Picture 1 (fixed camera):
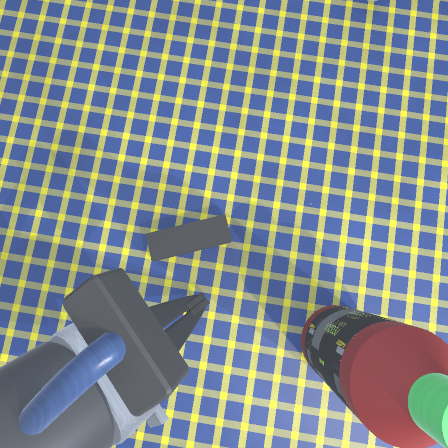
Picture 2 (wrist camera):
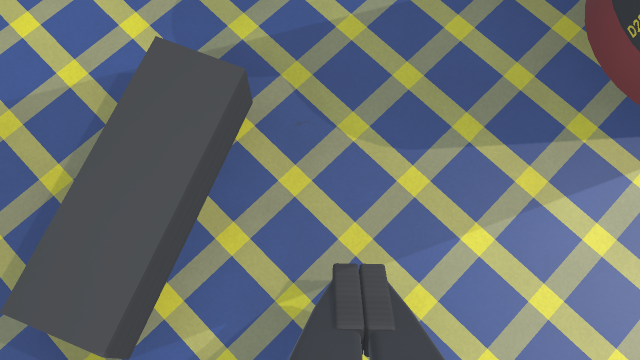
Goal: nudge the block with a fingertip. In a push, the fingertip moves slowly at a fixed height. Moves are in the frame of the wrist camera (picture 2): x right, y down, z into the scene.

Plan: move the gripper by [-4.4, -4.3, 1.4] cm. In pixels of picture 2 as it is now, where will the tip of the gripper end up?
[181, 96]

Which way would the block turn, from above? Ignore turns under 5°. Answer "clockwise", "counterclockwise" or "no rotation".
counterclockwise

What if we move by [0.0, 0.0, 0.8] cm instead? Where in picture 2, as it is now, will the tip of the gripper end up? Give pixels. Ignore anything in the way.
[355, 271]
